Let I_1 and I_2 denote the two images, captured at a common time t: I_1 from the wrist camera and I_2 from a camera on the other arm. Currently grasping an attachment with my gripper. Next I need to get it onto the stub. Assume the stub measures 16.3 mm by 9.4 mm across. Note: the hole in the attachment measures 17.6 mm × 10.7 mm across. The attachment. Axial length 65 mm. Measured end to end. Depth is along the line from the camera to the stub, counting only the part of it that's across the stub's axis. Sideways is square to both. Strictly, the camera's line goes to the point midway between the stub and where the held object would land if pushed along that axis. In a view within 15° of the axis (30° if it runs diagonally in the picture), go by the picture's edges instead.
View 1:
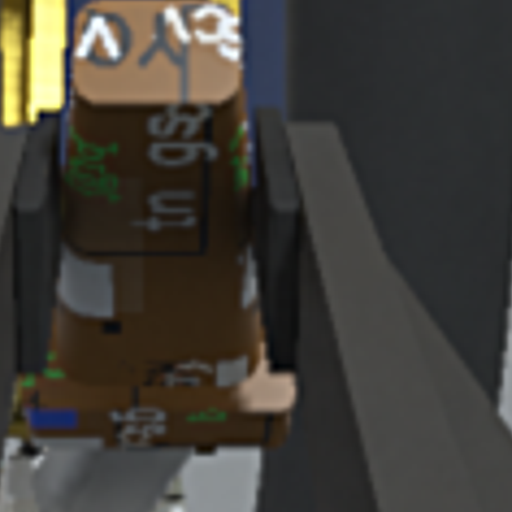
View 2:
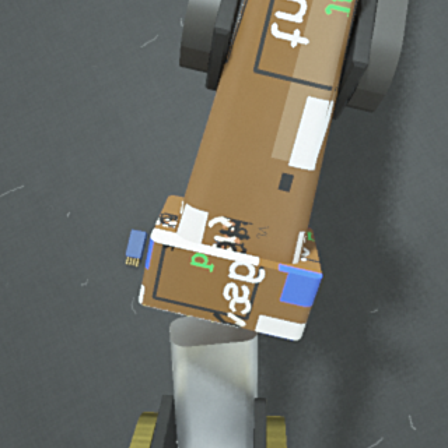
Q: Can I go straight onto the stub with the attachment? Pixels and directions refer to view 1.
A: Not yet. Swing the attachment's rear end 11 degrees right and 9 degrees away from the camera, pivoting on its leading end. Twist it 11 degrees counterclockwise, as seen from its rear end. Move the attachment 1 mm right and 2 mm away from the camera. Then guide it straight on.
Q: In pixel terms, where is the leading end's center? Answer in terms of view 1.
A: [158, 359]
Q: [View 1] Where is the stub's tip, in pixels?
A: [159, 381]
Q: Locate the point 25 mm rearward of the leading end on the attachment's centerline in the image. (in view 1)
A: [157, 263]
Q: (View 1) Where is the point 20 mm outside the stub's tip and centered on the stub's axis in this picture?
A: [203, 305]
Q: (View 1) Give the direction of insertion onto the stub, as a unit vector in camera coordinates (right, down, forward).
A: [-0.24, 0.50, 0.83]
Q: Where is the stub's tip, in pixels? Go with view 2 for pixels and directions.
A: [213, 328]
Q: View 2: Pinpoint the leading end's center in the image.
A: [223, 292]
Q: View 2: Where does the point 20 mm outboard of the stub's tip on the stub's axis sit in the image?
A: [210, 233]
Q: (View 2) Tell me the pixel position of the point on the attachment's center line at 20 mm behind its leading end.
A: [249, 192]
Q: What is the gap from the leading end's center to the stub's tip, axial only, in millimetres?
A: 8
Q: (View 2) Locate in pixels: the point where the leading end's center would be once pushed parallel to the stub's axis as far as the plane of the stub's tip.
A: [223, 326]
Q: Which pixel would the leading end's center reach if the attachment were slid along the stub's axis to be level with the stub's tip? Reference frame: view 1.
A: [142, 386]
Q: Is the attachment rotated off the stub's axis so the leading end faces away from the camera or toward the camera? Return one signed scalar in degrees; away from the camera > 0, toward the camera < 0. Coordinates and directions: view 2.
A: -2
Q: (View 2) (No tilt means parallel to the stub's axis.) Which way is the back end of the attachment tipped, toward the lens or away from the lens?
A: Away from the lens
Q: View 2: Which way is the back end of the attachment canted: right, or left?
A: It's canted right.
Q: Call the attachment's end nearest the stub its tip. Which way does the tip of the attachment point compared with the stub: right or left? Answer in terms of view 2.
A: Left
